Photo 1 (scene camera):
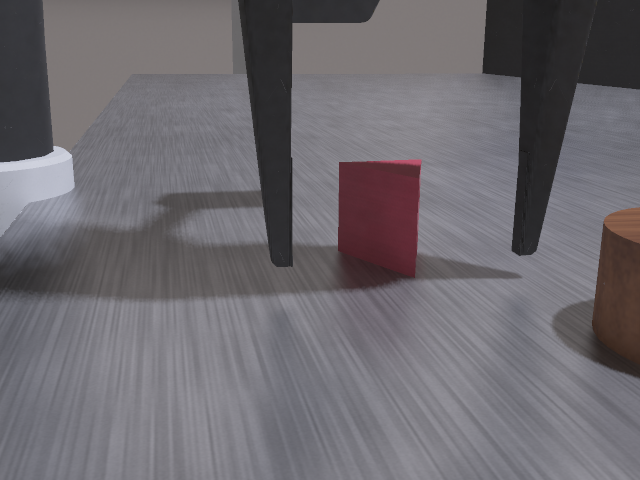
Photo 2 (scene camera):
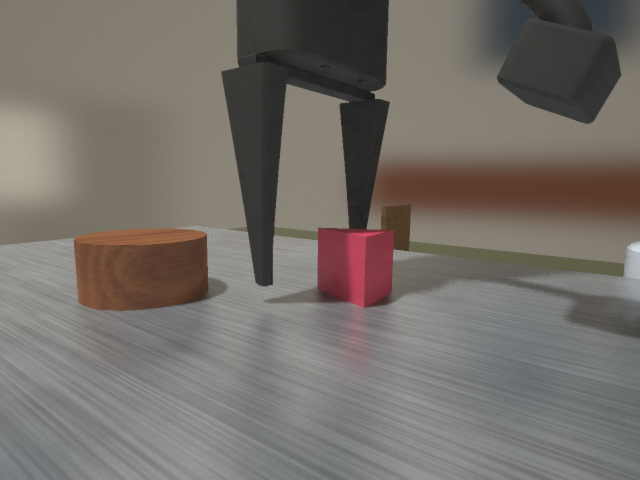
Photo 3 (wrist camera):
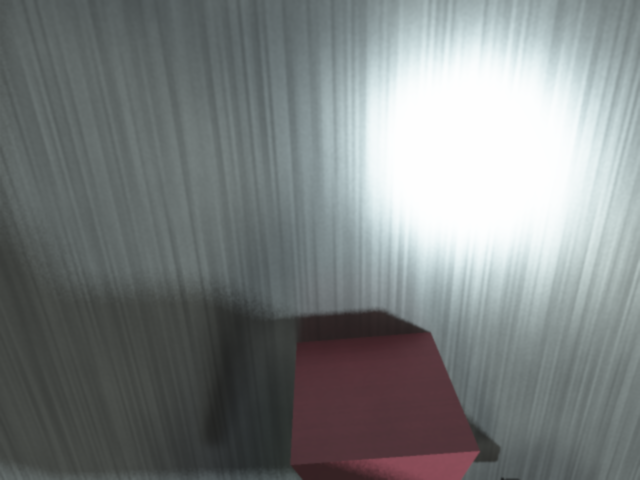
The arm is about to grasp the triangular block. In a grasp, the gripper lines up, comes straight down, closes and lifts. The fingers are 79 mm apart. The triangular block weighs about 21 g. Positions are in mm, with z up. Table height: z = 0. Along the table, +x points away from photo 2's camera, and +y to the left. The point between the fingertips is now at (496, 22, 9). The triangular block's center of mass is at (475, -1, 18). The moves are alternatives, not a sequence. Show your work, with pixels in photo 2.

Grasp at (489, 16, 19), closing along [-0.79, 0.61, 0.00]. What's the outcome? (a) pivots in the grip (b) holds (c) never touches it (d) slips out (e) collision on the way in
Open fingertips: (278, 268) and (362, 248)
Their height above the table: 19 mm
Way in: clear.
The fingers overlap it by 17 mm from their tips.
Width at the pads: 5 mm
Once gripped, the pads press on it about 25° from head-on.
Weight: about 21 g
Center of mass: (357, 263), 22 mm horizontally from the middle of where it's gripped
The pads can hold that.
Answer: b

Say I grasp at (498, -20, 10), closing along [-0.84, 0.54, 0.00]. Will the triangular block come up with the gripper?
Open fingertips: (354, 283) and (409, 259)
Their height above the table: 10 mm
Way in: a finger hits the triangular block at (361, 235).
Answer: No.

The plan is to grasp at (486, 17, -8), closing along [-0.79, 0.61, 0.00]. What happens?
Open fingertips: (274, 322) and (360, 289)
Their height above the table: -8 mm
Way in: a finger hits the table at (269, 306).
Answer: A finger hits the table on the way in.

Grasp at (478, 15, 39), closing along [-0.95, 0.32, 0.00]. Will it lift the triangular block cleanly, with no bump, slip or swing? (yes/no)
Open fingertips: (303, 231) and (347, 216)
Their height above the table: 39 mm
Way in: clear.
Between the pads: nothing. They close 4 mm short of it.
Answer: no

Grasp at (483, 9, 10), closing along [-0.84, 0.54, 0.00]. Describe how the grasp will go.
Open fingertips: (297, 290) and (369, 263)
Their height above the table: 10 mm
Way in: clear.
The fingers overlap it by 25 mm from their tips.
Width at the pads: 13 mm
Once gripped, the pads press on it about 25° from head-on.
Weight: about 21 g
Center of mass: (357, 263), 12 mm horizontally from the middle of where it's gripped
The pads can hold that.
Answer: It's held firmly, and lifts cleanly.

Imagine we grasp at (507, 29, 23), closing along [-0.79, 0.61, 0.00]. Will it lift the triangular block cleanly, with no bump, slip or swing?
Open fingertips: (256, 252) and (341, 237)
Their height above the table: 23 mm
Way in: clear.
Between the pads: nothing. They close 14 mm to the side of it.
Answer: No
